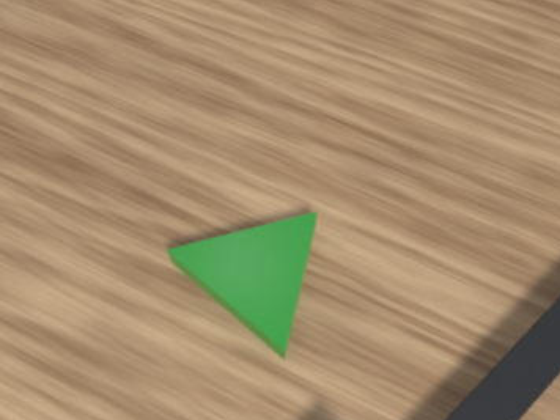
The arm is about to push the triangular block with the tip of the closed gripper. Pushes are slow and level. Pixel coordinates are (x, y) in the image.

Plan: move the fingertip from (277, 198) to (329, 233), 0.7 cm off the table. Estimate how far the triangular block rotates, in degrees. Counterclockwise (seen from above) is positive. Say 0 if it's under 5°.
-19
